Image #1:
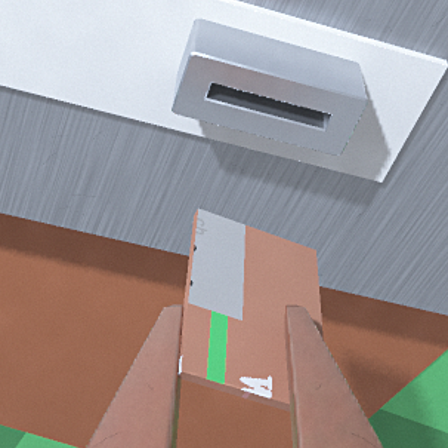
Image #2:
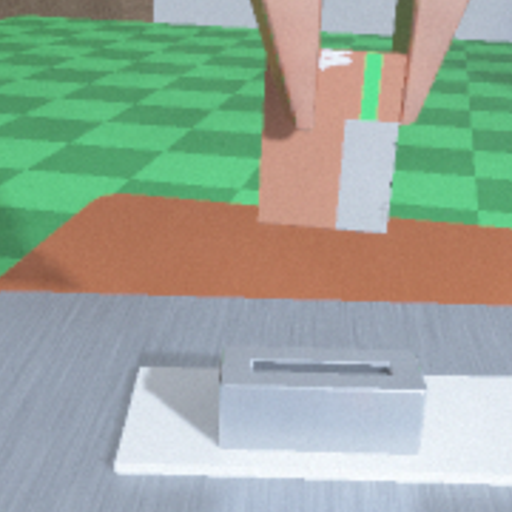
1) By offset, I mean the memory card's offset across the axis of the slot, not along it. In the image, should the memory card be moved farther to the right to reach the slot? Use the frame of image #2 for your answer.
Yes
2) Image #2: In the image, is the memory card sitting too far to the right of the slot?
No
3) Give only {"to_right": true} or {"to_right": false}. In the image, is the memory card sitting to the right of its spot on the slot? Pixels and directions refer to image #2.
{"to_right": false}
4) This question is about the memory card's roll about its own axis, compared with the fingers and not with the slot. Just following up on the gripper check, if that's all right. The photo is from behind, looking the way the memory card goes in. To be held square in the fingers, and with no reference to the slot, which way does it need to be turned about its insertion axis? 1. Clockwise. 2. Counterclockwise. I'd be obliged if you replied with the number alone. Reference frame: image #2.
2
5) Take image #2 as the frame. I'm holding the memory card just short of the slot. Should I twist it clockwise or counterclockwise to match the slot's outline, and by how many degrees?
Counterclockwise, 7 degrees.
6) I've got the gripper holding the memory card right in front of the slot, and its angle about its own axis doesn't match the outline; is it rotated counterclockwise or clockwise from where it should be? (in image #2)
It's rotated 7° clockwise from where it should be.
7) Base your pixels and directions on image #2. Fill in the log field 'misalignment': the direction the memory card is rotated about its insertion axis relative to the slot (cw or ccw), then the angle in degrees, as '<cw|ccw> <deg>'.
cw 7
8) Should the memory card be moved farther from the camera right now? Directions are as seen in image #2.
No
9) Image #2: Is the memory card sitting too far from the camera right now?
Yes
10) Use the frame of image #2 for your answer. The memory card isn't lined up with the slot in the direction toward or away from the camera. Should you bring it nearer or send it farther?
Nearer
